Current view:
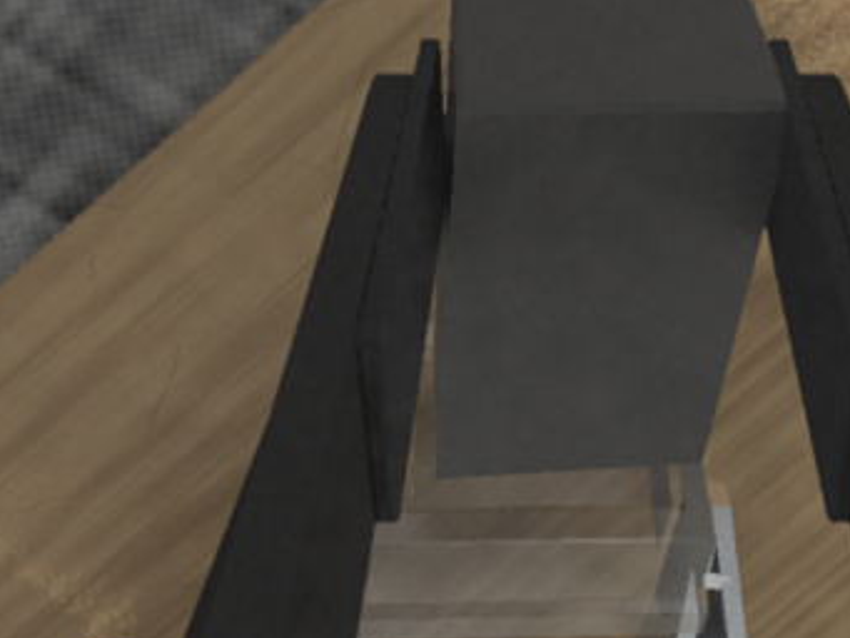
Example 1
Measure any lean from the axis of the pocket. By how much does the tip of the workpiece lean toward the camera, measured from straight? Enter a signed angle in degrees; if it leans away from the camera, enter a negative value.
3.3°
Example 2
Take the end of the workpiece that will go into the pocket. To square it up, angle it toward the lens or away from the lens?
Away from the lens
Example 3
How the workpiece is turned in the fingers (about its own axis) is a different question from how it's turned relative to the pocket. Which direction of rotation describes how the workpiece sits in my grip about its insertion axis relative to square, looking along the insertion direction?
Counterclockwise
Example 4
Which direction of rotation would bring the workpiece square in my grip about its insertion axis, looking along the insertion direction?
Clockwise
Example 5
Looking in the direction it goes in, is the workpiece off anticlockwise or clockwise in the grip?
anticlockwise
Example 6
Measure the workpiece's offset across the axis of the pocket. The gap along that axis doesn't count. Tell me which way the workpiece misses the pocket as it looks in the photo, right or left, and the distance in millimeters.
Right, 2 millimeters
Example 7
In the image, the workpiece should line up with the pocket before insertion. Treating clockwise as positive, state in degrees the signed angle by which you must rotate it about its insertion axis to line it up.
+2.8°
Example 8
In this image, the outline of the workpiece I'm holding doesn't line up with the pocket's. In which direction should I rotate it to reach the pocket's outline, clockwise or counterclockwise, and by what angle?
Clockwise, 2.8°.
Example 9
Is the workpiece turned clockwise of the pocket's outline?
No.
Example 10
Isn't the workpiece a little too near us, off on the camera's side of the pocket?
Yes
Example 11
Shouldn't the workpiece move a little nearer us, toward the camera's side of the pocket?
No
